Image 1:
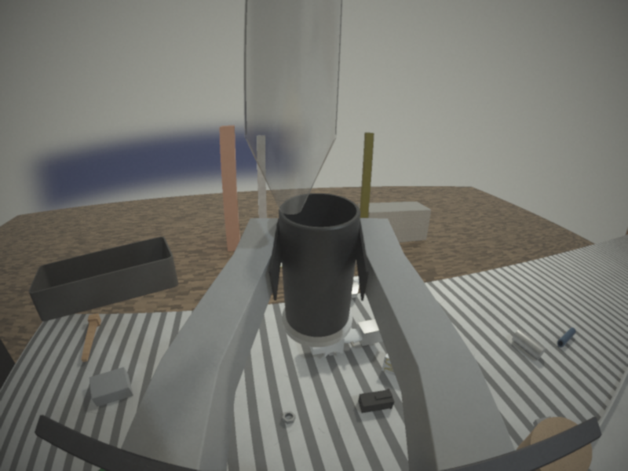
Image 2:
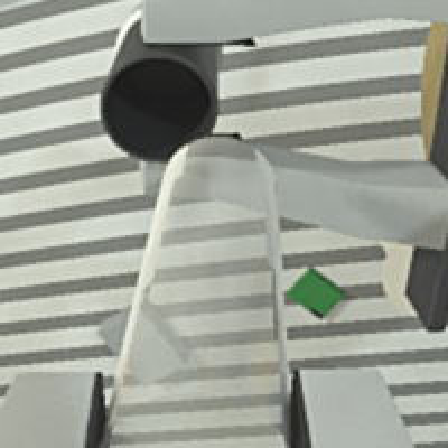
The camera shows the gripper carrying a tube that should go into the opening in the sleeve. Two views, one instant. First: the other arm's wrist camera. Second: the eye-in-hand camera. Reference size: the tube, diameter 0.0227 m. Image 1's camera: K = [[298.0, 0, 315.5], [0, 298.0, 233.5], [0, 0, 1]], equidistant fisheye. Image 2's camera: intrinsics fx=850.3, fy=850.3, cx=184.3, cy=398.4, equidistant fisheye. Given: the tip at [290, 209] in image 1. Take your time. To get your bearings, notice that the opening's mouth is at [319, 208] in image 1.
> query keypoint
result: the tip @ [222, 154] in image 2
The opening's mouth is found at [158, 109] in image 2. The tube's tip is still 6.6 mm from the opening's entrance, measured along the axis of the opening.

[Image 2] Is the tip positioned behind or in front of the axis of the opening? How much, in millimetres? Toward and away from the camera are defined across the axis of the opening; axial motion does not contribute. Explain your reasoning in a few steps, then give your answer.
Image 2: tip at [222, 154], opening at [158, 109]
Image 1: tip at [290, 209], opening at [319, 208]
Let g be the gap along the axis, d the offset away from image 2's camera, and s the offset to the right in image 2
s ≈ 14.7 mm
In image 2 it looks 7.3 mm out along the axis: 0.32 g + 0.94 d - 0.11 s = 7.3
In image 1 it looks -0.5 mm out along the axis: 0.9 g + 0.01 d - 0.44 s = -0.5
Solving: g = 6.6 mm, d = 7.3 mm
Answer: Behind, 7.3 mm

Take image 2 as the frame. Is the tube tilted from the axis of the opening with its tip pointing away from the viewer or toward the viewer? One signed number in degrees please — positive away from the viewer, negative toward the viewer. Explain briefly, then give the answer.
Tip at [222, 154]
50 mm back along its center line: [213, 258]
If it were straight, that would be at [224, 264]
The difference has a component of 5.1 px toward the viewer
At about 5.25 px/mm, that's 5.1 / 5.25 = 1.0 mm
Its rear end leans asin(1.0 / 50) = 1° that way, so its tip points away from the viewer
Answer: 1

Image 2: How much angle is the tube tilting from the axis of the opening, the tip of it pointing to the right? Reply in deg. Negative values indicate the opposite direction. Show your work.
Tip at [222, 154]
50 mm back along its center line: [213, 258]
If it were straight, that would be at [224, 264]
The difference has a component of 11.5 px to the left
At about 5.99 px/mm, that's 11.5 / 5.99 = 1.9 mm
Its rear end leans asin(1.9 / 50) = 2° that way, so its tip points to the right
Answer: 2

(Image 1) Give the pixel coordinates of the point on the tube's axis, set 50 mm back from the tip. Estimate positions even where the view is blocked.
[293, 16]

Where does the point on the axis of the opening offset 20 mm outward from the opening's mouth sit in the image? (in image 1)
[320, 148]

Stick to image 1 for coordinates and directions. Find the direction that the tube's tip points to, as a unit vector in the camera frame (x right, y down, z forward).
[-0.03, 0.87, 0.48]

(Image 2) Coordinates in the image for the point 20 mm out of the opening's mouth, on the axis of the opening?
[152, 140]

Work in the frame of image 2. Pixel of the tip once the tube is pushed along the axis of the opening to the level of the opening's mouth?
[221, 144]

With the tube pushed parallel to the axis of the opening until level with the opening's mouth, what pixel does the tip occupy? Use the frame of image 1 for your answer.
[291, 230]
